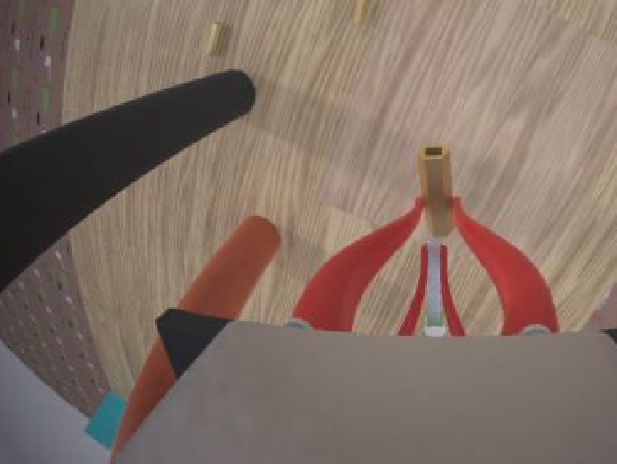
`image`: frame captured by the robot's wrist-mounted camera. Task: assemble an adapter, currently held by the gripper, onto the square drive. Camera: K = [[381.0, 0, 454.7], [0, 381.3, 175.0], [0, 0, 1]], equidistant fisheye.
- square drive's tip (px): (434, 239)
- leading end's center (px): (440, 229)
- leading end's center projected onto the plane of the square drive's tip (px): (440, 246)

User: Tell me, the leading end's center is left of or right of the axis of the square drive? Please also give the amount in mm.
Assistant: right, 3 mm

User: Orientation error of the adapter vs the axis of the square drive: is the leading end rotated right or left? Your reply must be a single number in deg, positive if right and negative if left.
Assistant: +4.7

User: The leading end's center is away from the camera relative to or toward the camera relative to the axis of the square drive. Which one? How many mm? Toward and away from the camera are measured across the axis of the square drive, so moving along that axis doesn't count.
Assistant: toward, 6 mm

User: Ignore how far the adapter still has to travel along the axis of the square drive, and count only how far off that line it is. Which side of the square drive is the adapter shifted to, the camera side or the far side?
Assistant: The camera side, 6 mm.

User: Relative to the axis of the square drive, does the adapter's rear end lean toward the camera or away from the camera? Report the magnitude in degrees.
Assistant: toward, 1.8°

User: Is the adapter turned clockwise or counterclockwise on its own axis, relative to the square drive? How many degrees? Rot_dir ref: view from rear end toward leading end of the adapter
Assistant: clockwise, 0.1°

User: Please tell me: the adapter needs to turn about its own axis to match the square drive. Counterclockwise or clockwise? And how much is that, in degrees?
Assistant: counterclockwise, 0.1°
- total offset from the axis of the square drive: 6 mm
